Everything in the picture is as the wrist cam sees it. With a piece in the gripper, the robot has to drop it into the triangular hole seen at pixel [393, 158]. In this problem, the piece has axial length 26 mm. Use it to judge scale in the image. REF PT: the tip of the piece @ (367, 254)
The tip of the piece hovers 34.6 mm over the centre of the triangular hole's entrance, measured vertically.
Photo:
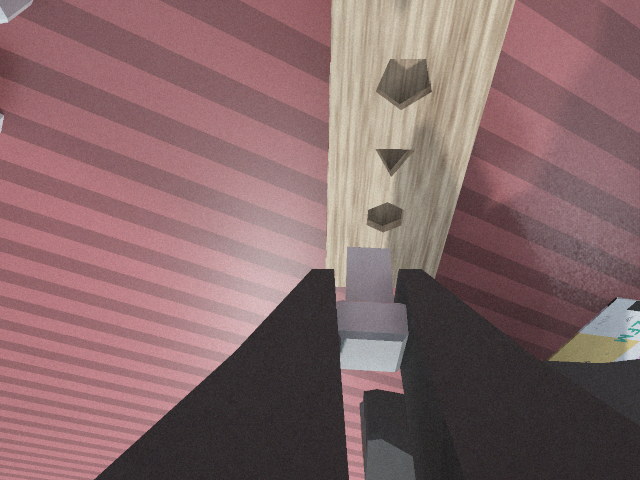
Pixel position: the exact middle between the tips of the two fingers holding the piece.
(364, 291)

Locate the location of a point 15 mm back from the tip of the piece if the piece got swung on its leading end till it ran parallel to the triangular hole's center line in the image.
(372, 307)

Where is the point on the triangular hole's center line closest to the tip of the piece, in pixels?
(410, 248)

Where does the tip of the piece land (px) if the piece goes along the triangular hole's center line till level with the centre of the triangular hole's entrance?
(359, 164)

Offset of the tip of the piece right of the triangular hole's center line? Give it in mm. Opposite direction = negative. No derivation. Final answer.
-9.7

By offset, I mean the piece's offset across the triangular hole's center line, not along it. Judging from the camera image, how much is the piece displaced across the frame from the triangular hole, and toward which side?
9.7 mm toward the left

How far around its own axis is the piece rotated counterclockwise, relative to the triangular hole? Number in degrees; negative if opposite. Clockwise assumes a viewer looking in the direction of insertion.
0.0

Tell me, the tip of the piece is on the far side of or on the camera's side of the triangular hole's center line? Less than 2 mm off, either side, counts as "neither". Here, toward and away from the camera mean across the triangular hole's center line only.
neither

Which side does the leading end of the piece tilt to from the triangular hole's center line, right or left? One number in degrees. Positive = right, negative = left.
3.1
